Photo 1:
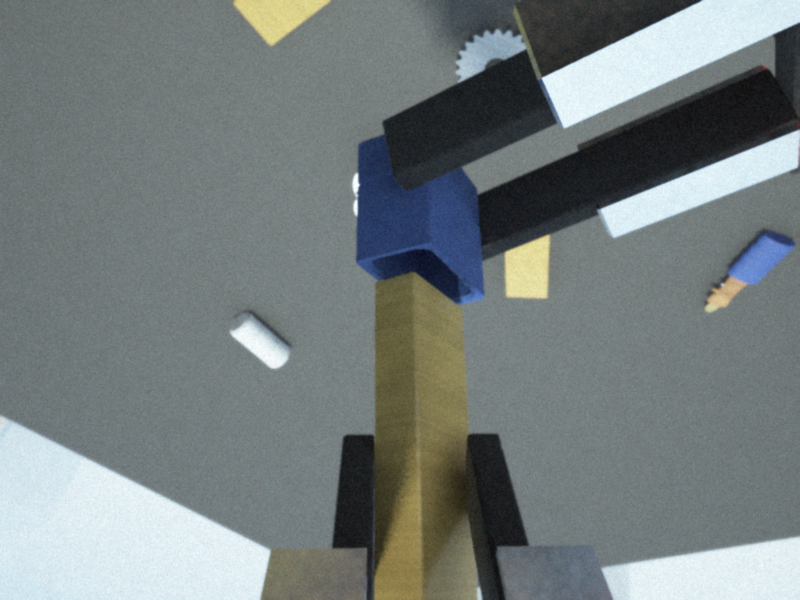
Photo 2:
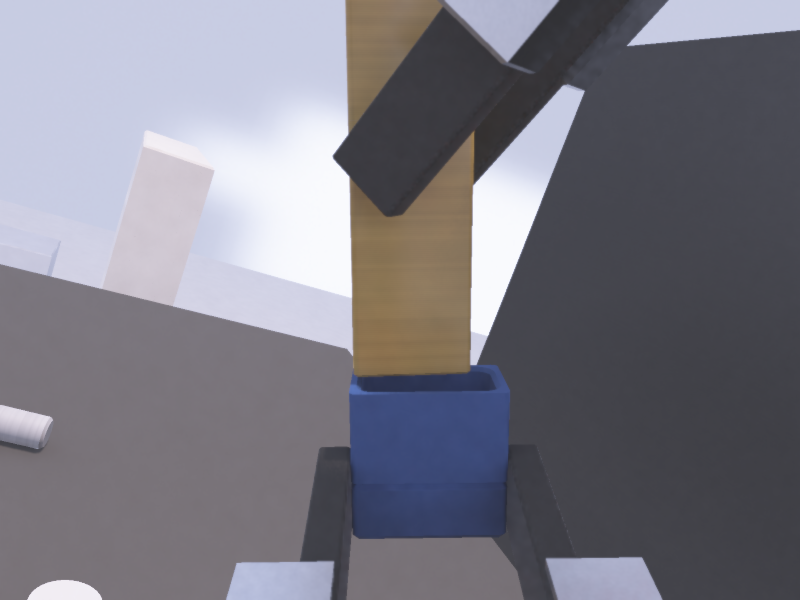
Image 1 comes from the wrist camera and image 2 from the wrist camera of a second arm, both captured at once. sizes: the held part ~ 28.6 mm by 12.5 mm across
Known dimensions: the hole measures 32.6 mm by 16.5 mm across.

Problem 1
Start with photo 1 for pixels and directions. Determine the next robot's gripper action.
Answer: Roll the held part 3.9 degrees clockwise, as seen from its tail end. Shift the held part 5.1 mm nearer to the camera. Then slide it straight in.
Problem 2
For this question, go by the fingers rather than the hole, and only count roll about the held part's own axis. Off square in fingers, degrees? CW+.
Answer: -31.9°
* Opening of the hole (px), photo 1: [424, 281]
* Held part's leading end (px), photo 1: [420, 295]
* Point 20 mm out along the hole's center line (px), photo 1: [426, 351]
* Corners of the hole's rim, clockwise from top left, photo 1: [367, 263], [426, 248], [474, 297], [422, 308]
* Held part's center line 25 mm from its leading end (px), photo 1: [422, 382]
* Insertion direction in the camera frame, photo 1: [-0.01, -0.91, 0.41]
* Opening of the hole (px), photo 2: [427, 378]
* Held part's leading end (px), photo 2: [410, 368]
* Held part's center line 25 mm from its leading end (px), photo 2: [410, 269]
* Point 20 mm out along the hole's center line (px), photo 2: [427, 299]
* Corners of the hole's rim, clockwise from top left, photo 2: [362, 369], [488, 367], [498, 389], [359, 390]
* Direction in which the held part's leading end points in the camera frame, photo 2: [0.01, 0.98, 0.21]
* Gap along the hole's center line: 1.7 mm
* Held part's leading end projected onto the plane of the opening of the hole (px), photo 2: [410, 374]
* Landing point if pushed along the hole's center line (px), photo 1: [420, 289]
